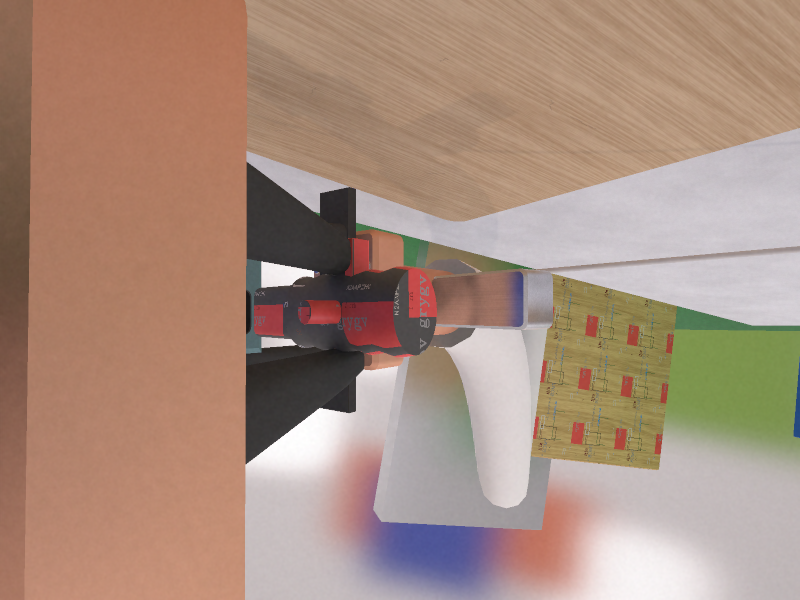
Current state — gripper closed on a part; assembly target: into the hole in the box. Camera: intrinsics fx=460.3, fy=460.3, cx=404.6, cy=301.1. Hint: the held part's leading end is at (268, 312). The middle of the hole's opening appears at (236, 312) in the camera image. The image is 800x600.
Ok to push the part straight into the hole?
Yes. It's lined up and straight, so push it straight in.
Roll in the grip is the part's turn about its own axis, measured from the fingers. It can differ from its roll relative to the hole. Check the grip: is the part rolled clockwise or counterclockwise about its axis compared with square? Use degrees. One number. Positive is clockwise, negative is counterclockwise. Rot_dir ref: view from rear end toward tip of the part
0.0
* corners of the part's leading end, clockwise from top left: (254, 288), (282, 289), (282, 334), (253, 335)
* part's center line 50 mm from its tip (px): (362, 311)
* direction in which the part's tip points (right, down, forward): [-0.69, 0.02, 0.72]
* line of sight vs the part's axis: 27.3°
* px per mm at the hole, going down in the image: 2.7
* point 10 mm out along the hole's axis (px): (247, 312)
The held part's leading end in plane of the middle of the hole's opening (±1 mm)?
no
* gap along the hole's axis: 25.0 mm
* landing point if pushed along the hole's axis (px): (236, 312)
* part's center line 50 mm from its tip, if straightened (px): (362, 312)
